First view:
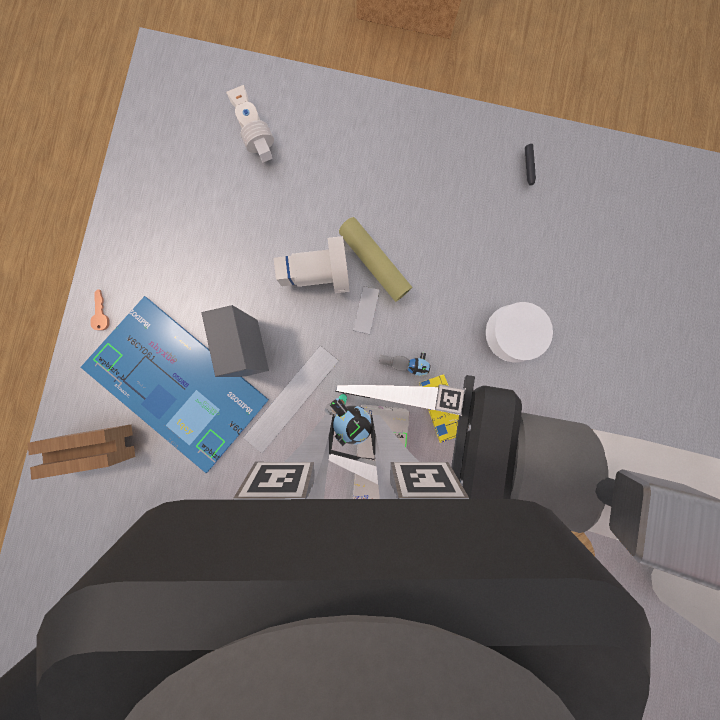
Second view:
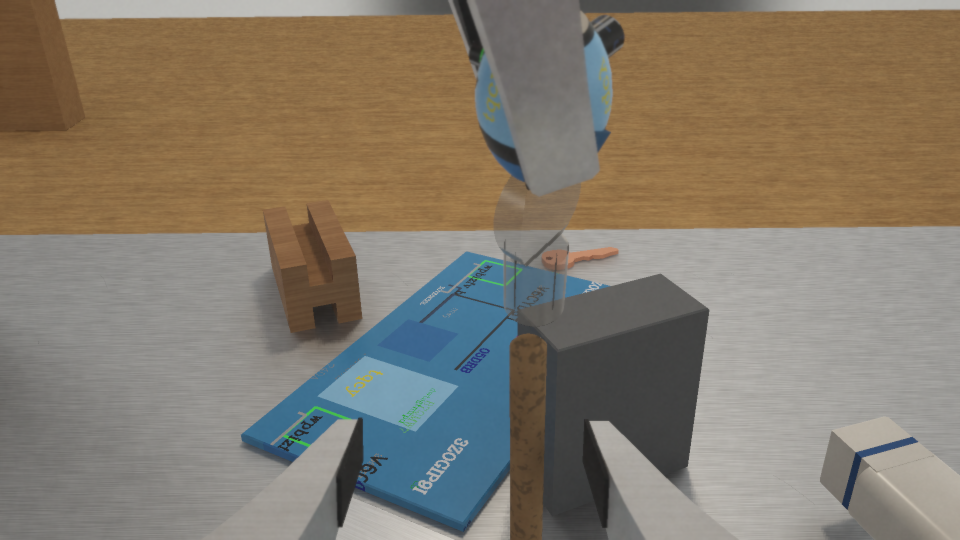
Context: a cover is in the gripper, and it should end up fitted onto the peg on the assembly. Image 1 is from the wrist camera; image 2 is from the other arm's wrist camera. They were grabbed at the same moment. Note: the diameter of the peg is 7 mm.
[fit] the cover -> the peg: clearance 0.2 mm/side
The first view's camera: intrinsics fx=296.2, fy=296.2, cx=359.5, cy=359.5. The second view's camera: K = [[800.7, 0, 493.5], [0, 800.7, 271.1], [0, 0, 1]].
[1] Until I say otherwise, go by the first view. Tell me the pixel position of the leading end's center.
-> (332,410)
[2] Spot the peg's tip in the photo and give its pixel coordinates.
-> (337,411)
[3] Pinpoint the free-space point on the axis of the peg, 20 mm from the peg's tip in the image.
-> (335,415)
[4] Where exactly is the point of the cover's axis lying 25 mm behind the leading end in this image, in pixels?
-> (342,417)
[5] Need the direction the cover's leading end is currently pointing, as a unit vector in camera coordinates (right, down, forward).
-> [-0.32, 0.00, 0.95]
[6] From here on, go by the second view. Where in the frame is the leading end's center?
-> (533,304)
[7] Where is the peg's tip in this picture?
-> (528,340)
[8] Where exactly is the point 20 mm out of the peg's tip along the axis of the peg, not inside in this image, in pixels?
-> (529,245)
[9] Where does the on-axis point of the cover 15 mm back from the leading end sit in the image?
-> (536,246)
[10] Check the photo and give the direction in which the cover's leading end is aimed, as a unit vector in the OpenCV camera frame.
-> [0.01, 0.69, 0.72]
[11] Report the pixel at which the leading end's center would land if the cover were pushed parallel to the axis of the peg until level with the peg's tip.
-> (533,332)
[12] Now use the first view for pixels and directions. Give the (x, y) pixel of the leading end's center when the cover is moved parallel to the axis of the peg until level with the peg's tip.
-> (333,409)
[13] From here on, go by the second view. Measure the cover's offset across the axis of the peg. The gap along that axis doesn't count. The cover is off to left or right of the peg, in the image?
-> Right
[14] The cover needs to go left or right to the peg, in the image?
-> Left
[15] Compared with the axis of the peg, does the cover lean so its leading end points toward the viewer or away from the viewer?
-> away
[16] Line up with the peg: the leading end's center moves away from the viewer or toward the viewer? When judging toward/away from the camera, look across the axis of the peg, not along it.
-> toward
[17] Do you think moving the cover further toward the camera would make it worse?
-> No
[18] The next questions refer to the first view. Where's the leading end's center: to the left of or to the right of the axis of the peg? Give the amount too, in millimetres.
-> 2.6 mm left
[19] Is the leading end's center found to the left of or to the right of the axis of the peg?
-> left
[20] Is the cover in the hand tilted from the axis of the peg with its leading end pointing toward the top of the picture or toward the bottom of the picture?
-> up
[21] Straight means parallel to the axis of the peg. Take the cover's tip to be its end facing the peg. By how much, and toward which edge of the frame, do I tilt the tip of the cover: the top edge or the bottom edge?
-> 3° toward the bottom edge
